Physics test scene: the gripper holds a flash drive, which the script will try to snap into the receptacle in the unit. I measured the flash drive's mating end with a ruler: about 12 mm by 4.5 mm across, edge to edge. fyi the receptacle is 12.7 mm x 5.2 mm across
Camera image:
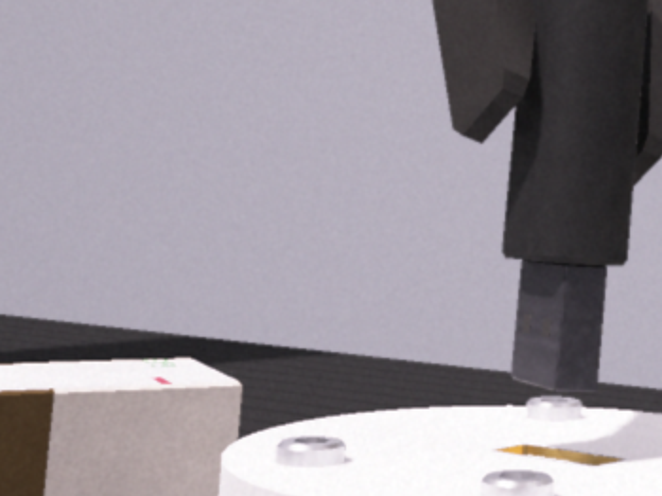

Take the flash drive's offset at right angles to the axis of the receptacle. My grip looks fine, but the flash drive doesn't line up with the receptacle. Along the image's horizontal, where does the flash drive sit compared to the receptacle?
To the left of it.
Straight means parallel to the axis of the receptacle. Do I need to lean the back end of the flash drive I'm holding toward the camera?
Yes.
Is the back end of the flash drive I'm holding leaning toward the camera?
No.
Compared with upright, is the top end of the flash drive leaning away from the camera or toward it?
away
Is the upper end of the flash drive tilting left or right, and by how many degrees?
Right, 2 degrees
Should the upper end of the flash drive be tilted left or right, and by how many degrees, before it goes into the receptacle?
Left, 2 degrees
